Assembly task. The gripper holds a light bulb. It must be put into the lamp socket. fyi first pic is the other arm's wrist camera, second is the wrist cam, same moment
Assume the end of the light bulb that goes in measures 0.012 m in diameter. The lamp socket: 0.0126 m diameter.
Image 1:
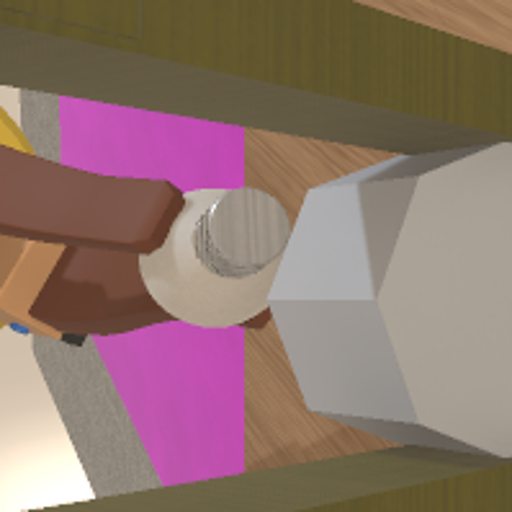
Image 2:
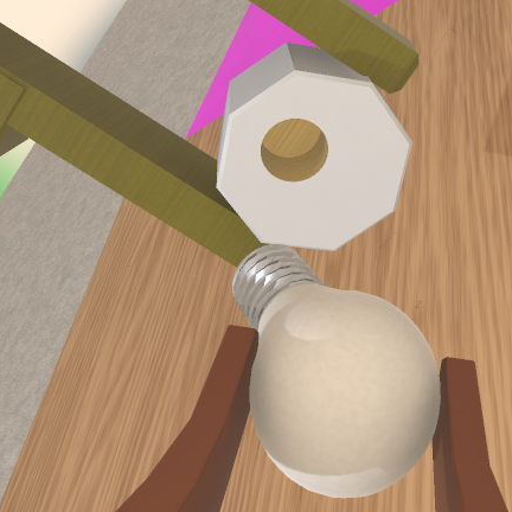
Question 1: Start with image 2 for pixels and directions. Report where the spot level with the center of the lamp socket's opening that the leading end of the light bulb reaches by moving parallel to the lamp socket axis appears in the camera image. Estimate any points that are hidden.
(261, 198)
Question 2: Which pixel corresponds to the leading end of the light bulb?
(267, 277)
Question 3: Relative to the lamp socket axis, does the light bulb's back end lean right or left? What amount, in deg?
Right, 18.1°
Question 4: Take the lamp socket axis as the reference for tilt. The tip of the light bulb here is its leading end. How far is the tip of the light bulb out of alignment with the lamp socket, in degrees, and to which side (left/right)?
18.1 degrees, left
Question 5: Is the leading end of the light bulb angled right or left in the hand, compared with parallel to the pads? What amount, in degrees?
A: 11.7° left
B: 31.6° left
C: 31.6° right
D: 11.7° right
B
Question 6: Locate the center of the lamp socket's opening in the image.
(294, 150)
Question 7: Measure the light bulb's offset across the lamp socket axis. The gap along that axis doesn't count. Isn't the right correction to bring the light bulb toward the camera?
Yes
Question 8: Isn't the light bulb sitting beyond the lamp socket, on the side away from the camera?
Yes
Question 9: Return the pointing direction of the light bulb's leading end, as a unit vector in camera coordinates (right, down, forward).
[-0.43, -0.29, 0.85]
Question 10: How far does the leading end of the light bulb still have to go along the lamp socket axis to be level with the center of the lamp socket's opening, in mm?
27.6 mm
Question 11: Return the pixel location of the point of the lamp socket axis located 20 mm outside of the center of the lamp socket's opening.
(304, 197)
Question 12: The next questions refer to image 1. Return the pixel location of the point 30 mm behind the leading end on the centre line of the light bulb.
(210, 262)
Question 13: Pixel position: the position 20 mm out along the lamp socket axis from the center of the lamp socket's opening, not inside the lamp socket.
(279, 303)
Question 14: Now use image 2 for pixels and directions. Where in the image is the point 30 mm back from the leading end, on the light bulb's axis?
(360, 410)
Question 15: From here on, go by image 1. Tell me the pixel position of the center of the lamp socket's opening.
(362, 304)
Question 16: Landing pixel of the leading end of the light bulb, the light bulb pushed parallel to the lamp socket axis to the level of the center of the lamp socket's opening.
(361, 215)
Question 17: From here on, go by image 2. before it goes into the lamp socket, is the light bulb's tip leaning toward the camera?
yes
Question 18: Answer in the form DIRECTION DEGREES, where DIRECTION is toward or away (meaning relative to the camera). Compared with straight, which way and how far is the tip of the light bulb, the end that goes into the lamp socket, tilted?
toward 4.3
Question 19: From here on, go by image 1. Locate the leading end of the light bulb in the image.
(250, 225)
